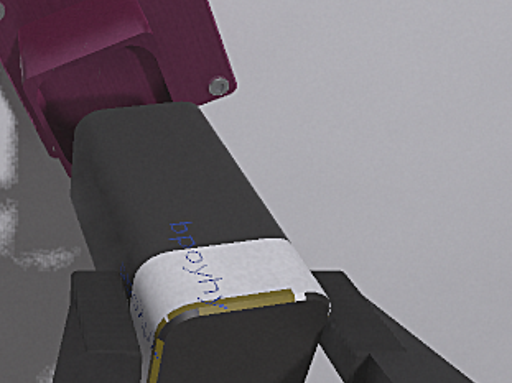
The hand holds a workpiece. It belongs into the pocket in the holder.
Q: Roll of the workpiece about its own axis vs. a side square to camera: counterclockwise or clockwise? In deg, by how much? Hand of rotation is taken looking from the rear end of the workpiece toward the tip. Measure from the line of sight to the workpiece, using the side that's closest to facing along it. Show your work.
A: Across its tip, its midline runs from [74, 162] to [191, 149]
Square to the camera, that would run from [78, 181] to [189, 129]
So it's rolled about 26° clockwise
So: clockwise, 26°

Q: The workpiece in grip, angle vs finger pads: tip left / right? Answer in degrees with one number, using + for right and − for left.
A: -10

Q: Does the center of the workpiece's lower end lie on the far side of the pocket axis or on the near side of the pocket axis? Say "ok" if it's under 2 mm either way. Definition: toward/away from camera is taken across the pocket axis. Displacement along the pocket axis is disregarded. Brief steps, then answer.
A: Tip at [134, 155], pocket at [108, 109]
Gap along the axis ≈ 21.3 mm
Pushed straight in, it lands at [118, 105]
Its miss has a component of 2.0 px to the near side
Scale that way ≈ 3.3 px/mm
Offset = 2.0 / 3.3 = 0.6 mm
So: ok

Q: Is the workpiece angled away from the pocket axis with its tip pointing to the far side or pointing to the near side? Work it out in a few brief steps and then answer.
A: Tip at [134, 155]
50 mm back along its center line: [229, 346]
If it were straight, that would be at [190, 337]
The difference has a component of 21.5 px to the far side
At about 4.08 px/mm, that's 21.5 / 4.08 = 5.3 mm
Its rear end leans asin(5.3 / 50) = 6° that way, so its tip points to the near side
So: near side

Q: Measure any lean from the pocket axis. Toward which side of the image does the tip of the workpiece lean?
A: Left

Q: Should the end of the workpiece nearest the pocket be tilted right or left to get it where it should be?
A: right

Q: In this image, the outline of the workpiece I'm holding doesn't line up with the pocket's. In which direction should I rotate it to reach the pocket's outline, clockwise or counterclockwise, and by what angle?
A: Counterclockwise, 24°.

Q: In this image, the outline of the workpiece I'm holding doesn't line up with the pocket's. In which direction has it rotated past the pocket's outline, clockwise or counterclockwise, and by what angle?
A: Clockwise, 24°.
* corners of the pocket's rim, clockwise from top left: [28, 84], [147, 37], [186, 134], [74, 175]
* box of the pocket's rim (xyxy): [28, 37, 186, 175]
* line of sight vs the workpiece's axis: 45°
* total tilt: 9°
